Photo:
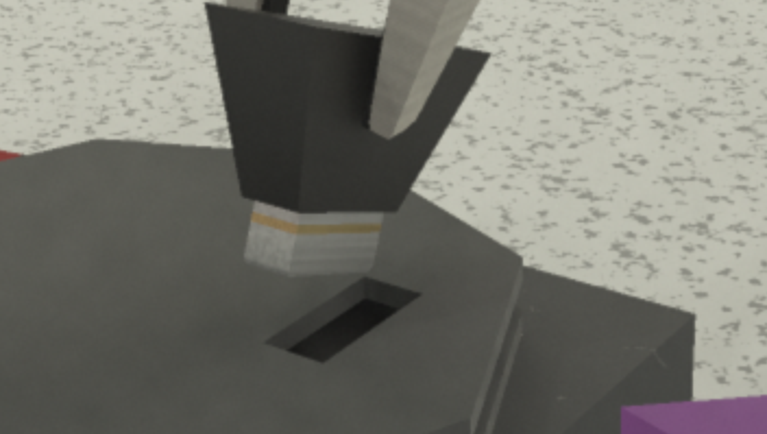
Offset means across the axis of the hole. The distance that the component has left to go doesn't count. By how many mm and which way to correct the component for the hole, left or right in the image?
4 mm right
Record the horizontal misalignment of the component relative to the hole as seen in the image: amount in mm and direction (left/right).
4 mm left
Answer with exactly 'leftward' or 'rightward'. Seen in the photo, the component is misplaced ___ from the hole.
leftward
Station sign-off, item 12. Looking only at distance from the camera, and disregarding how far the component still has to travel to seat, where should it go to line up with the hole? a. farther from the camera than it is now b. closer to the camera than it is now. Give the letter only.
a
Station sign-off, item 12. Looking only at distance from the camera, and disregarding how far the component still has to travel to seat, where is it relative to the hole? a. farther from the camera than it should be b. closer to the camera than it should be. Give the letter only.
b
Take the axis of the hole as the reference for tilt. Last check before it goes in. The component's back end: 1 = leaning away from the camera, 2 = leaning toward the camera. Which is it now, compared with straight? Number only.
1
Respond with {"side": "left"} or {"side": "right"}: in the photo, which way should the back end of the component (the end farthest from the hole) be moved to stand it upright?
{"side": "left"}
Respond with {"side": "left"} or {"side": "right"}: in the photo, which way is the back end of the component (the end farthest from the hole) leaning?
{"side": "right"}
